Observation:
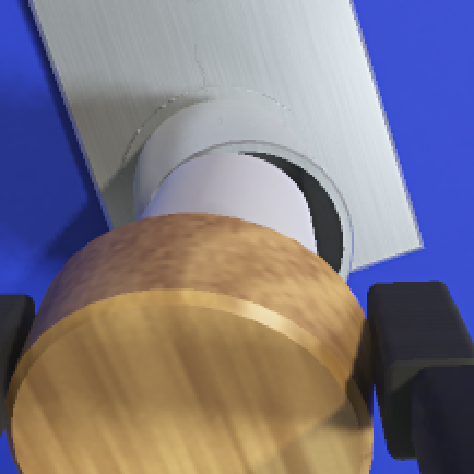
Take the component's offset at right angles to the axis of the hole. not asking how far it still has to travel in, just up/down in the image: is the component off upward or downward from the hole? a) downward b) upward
b

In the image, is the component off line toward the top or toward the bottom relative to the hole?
Toward the top

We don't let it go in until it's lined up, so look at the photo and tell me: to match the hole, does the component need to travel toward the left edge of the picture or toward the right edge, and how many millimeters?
Toward the right edge, 3.2 mm

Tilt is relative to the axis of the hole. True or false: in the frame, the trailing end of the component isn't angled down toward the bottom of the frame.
False

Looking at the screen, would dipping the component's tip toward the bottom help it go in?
Yes

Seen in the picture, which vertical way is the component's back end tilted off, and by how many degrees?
Down, 18.4°

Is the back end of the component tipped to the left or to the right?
left

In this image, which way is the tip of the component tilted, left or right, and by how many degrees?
Right, 10.7 degrees
